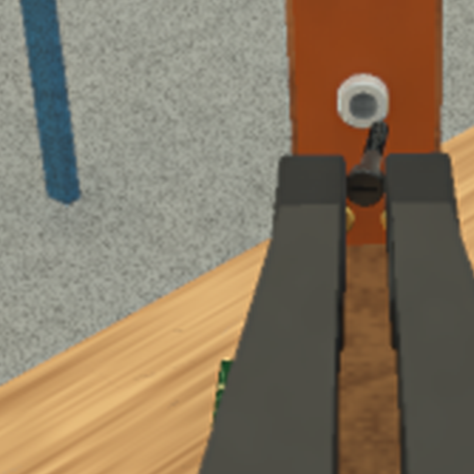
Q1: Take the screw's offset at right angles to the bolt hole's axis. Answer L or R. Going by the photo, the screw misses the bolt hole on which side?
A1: R

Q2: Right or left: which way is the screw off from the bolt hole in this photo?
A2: It's off to the right.

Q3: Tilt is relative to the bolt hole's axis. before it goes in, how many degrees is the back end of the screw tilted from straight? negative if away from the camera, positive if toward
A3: +4°

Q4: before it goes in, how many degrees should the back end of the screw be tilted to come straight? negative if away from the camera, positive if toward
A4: -4°

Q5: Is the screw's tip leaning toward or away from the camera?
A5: It's leaning away from the camera.

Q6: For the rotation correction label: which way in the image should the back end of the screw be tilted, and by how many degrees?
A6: Right, 6°

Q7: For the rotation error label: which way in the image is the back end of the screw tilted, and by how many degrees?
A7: Left, 6°

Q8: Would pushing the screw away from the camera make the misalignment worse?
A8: Yes

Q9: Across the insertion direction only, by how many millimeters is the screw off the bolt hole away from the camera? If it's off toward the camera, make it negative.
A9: +3.0 mm
